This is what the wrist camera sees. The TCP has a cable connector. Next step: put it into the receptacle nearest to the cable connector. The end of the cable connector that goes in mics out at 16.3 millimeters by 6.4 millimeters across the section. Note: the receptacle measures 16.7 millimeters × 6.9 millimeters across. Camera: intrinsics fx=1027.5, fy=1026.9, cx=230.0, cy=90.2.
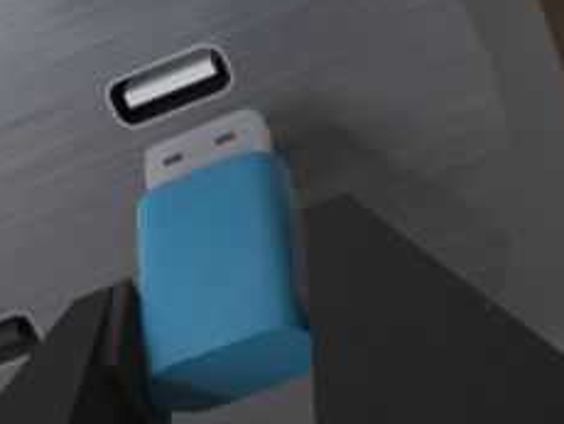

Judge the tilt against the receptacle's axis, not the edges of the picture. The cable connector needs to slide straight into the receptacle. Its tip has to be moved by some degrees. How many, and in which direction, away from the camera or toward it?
14.9 degrees, away from the camera.
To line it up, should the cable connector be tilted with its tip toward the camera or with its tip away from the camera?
Tilt it 14.9° with its tip away from the camera.
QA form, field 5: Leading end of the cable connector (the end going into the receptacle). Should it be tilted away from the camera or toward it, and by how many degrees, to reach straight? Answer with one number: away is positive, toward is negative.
14.9°
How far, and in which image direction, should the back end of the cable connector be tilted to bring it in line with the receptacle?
8.7° to the left
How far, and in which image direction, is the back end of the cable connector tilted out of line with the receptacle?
8.7° to the right
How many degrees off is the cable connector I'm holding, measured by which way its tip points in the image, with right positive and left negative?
-8.7°
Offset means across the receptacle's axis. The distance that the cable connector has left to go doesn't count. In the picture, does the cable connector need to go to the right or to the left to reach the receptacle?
It needs to go to the left.
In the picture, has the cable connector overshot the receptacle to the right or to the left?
It has overshot to the right.
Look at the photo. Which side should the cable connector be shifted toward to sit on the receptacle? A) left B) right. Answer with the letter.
A
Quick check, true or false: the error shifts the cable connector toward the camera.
False
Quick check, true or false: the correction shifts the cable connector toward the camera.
True
